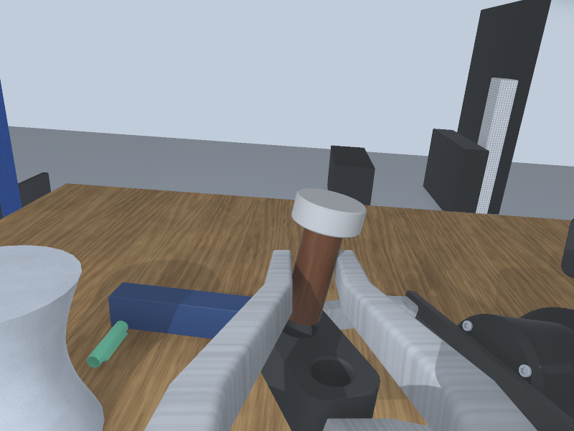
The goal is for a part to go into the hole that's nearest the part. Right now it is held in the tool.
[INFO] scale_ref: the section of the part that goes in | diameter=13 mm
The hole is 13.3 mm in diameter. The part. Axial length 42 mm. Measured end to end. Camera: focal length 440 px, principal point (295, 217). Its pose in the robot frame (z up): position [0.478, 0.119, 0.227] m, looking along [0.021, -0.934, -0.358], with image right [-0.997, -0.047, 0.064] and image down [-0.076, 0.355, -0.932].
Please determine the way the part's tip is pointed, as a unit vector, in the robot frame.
[0.16, 0.05, -0.99]

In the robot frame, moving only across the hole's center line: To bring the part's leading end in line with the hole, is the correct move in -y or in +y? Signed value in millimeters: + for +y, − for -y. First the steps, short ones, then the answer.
Move right ≈ -0.4 mm, along [-1.00, 0.04, -0.05]
Move away from the camera ≈ 7.6 mm, along [-0.04, -1.00, -0.04]
y: -0.4 × 0.04 + 7.6 × -1.0 = -7.6 mm
Final answer: -7.6

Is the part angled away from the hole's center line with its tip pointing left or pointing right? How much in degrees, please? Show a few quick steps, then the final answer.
Tip at (301, 314)
30 mm back along its center line: (322, 234)
If it were straight, that would be at (312, 233)
The difference has a component of 10.1 px right
At about 3.12 px/mm, that's 10.1 / 3.12 = 3.2 mm
Its back end leans asin(3.2 / 30) = 6° that way, so its tip points left
Final answer: 6° left

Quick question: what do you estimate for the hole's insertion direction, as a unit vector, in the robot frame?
[0.05, 0.04, -1.00]

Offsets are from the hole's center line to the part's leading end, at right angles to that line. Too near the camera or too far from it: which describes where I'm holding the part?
Too near the camera.

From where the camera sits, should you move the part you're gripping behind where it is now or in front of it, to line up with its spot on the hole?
Behind

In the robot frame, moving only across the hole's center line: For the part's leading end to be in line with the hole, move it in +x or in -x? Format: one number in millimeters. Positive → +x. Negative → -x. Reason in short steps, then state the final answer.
Move right ≈ -0.4 mm, along [-1.00, 0.04, -0.05]
Move away from the camera ≈ 7.6 mm, along [-0.04, -1.00, -0.04]
x: -0.4 × -1.0 + 7.6 × -0.04 = 0.1 mm
Final answer: 0.1

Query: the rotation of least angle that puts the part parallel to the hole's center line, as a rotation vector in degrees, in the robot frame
[-1, 6, 0]
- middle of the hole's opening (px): (299, 326)
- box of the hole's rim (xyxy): [280, 316, 316, 336]
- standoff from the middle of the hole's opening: 9.7 mm
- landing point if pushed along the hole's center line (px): (298, 338)
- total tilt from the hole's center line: 6°
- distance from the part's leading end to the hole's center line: 7.7 mm
